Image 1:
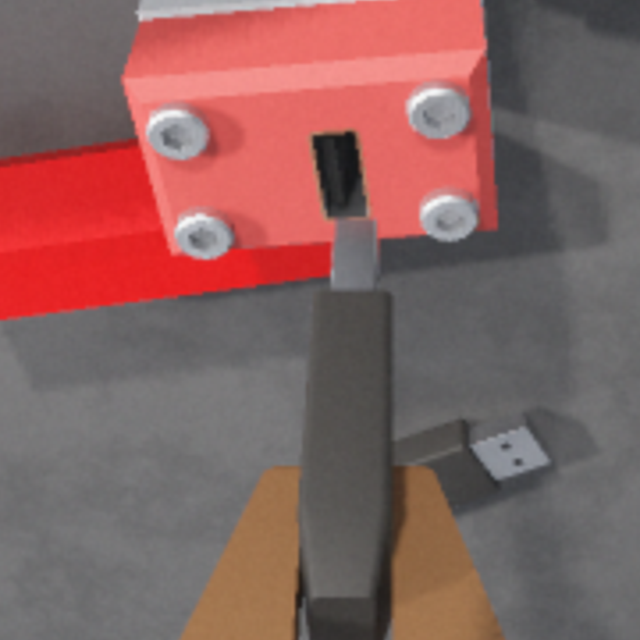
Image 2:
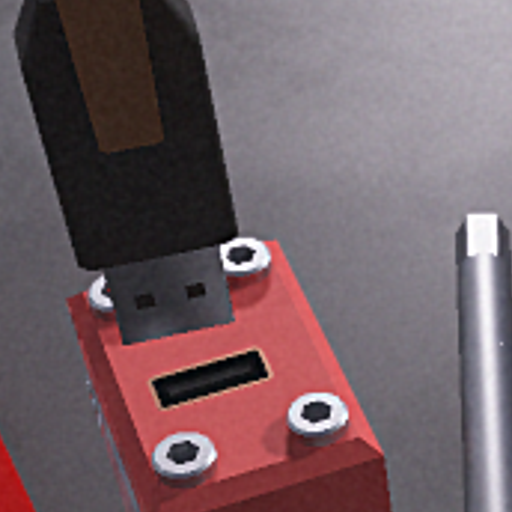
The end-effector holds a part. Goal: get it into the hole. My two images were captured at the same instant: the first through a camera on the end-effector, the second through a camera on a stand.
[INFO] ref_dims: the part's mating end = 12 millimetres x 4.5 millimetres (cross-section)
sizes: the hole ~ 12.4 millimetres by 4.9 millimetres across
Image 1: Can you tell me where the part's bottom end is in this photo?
(356, 259)

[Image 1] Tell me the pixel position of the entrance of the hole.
(340, 176)

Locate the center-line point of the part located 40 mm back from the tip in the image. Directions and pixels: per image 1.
(345, 611)

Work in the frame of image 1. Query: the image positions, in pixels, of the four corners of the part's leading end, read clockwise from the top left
(334, 217), (377, 217), (378, 299), (337, 299)

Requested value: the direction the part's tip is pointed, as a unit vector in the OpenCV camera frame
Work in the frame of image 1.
[0.00, -0.57, 0.82]

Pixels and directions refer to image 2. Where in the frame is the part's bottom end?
(176, 322)

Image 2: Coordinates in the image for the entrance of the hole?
(210, 378)

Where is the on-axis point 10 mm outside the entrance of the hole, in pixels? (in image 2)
(195, 313)

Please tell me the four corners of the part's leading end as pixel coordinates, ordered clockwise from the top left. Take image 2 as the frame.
(117, 320), (228, 296), (236, 323), (123, 348)

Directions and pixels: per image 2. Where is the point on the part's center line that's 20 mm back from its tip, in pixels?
(140, 173)

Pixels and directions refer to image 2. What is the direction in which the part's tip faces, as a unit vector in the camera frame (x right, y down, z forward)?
[-0.01, 0.64, 0.77]

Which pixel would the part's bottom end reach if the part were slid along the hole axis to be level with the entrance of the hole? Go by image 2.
(194, 395)

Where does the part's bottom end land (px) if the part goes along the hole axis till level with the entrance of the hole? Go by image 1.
(359, 191)

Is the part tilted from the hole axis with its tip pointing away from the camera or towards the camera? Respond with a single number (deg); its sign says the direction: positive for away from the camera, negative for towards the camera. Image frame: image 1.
0

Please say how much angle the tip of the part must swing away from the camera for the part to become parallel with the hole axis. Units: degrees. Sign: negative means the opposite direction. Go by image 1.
0

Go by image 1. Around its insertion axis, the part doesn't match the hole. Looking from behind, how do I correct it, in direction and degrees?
Counter-clockwise by 6°

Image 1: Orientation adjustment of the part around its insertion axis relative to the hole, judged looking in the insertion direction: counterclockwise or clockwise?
counterclockwise

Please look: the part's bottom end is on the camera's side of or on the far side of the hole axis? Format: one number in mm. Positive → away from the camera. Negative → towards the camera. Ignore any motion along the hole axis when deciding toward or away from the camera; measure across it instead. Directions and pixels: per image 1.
2.1

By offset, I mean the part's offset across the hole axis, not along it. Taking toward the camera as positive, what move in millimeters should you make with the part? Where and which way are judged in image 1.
2.1 mm

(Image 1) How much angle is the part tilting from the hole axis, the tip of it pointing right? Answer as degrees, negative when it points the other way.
0
